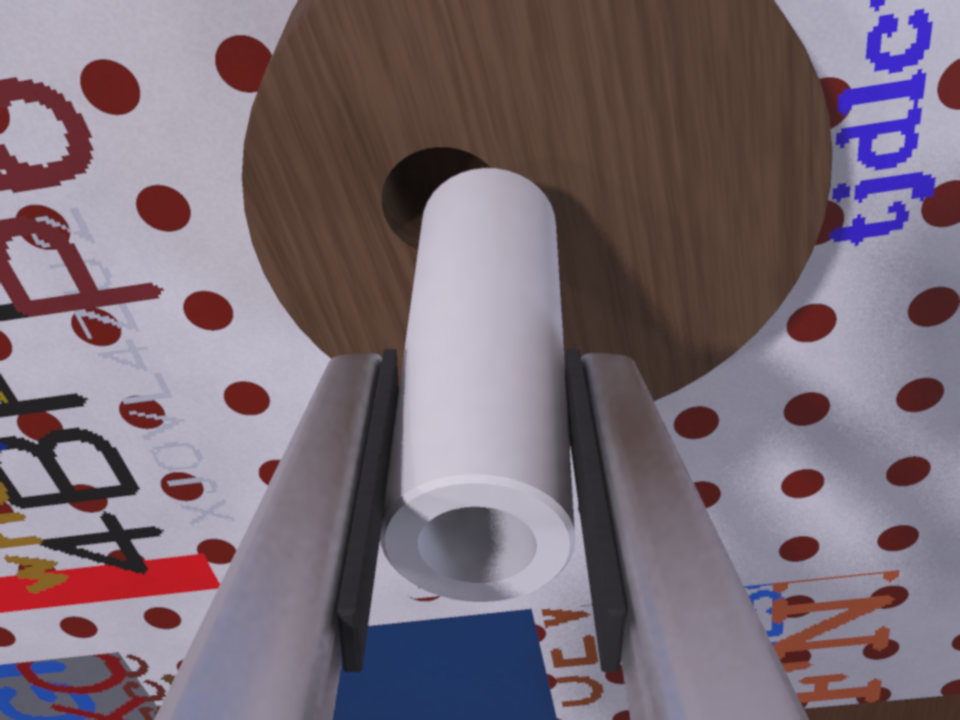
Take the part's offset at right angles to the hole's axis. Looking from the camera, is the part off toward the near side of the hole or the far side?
Near side
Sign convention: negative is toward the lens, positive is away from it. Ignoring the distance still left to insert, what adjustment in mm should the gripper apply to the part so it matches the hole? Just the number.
3.9
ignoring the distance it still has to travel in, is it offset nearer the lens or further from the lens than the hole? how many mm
nearer the lens, 3.9 mm
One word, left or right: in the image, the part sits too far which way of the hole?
right
